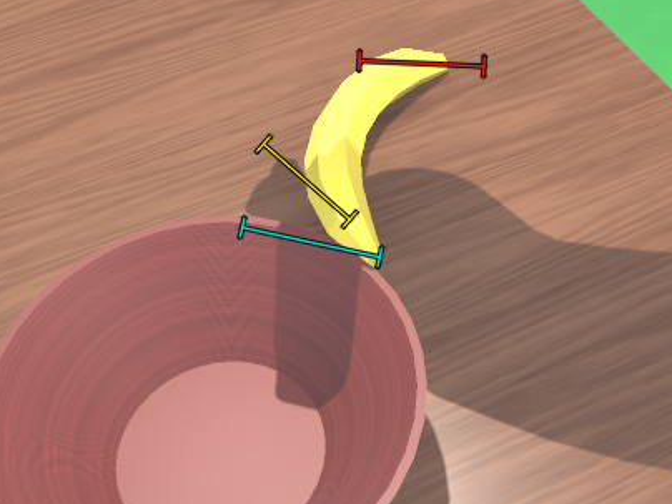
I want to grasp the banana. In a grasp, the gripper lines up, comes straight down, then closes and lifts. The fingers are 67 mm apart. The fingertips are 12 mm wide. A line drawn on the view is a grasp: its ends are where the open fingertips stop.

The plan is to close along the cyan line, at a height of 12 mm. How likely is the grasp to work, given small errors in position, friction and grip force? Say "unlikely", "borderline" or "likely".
unlikely
